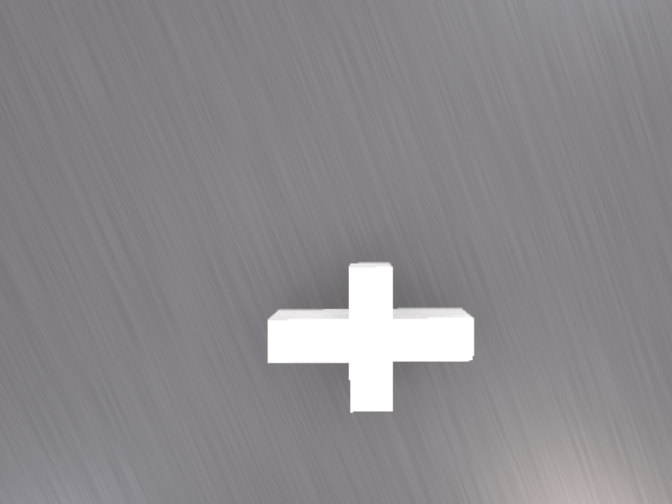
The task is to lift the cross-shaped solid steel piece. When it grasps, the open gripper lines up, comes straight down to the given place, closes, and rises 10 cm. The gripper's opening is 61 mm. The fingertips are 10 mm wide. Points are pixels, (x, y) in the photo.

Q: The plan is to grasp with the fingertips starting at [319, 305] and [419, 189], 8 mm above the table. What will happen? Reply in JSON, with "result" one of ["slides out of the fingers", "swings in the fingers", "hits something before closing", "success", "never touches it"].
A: {"result": "hits something before closing"}
